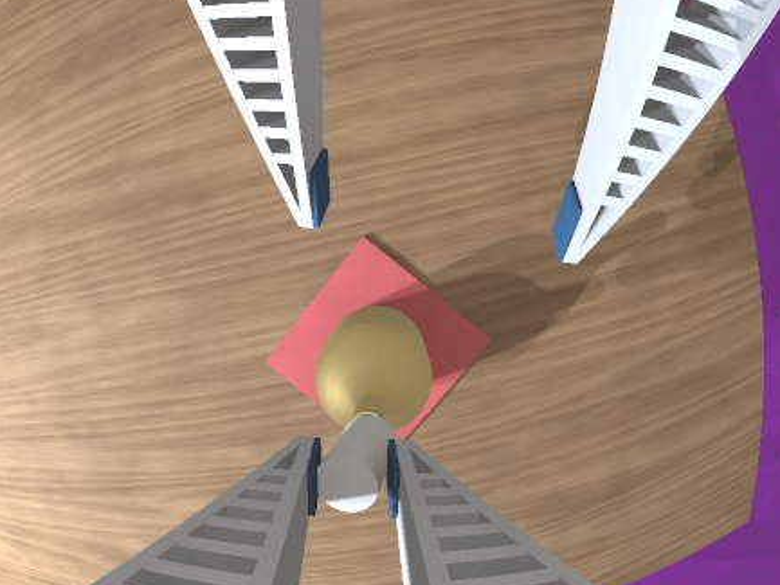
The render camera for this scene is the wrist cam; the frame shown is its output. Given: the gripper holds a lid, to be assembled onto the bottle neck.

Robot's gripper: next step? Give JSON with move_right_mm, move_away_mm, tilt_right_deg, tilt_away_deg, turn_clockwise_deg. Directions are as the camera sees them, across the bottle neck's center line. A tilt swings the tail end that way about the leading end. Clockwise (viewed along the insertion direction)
{"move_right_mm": -1.5, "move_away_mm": 2.3, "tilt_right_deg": 9, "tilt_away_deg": -1, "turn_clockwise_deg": 0}

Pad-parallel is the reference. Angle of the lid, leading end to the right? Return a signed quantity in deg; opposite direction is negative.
13

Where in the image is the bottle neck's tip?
[367, 425]

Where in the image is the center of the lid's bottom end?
[370, 438]

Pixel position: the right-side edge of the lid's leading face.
[396, 443]

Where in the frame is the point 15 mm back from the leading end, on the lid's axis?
[357, 462]

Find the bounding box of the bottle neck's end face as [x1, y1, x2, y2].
[351, 411, 383, 439]

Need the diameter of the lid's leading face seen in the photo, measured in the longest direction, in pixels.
53

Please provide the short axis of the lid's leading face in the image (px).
46

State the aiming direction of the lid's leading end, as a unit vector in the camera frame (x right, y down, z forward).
[0.21, -0.01, 0.98]

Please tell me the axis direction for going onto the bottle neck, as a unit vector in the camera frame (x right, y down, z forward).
[0.04, -0.02, 1.00]

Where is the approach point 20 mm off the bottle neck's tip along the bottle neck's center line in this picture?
[363, 454]

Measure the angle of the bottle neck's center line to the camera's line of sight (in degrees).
24

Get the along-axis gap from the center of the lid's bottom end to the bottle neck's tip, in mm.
14

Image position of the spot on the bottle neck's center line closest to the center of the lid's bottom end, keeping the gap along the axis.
[364, 445]

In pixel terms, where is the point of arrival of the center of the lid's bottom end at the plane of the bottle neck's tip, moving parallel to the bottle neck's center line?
[372, 419]
